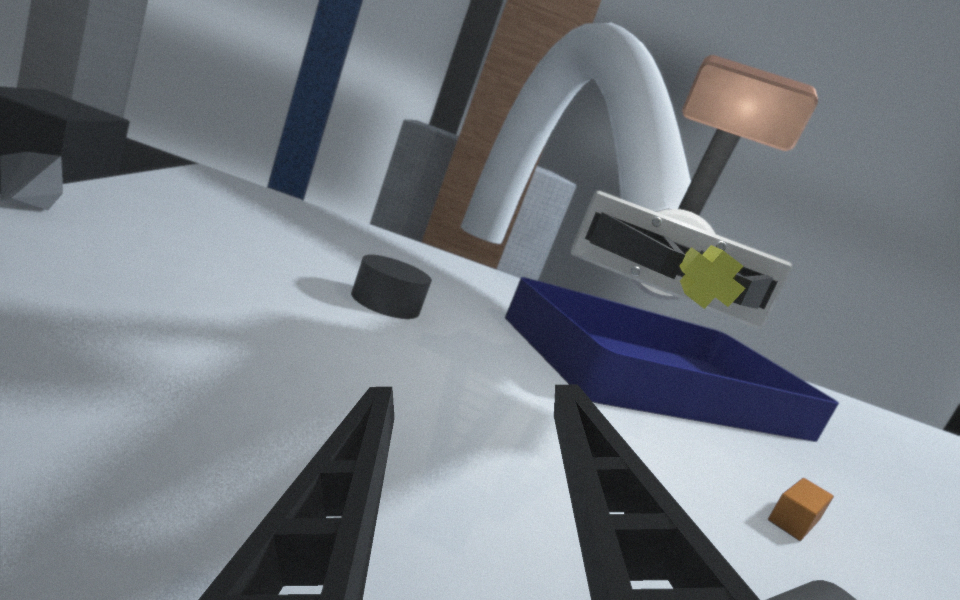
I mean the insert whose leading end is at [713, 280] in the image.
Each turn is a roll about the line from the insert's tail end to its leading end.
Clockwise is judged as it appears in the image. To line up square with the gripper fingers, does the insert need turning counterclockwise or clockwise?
Counterclockwise
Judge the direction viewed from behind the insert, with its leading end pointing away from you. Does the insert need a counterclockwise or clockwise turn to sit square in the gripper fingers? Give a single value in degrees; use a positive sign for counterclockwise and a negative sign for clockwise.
-17
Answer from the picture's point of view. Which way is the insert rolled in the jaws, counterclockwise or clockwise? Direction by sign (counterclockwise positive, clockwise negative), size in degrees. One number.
-17
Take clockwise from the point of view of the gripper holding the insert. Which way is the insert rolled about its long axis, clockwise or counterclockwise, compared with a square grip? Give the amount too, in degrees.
17° counterclockwise
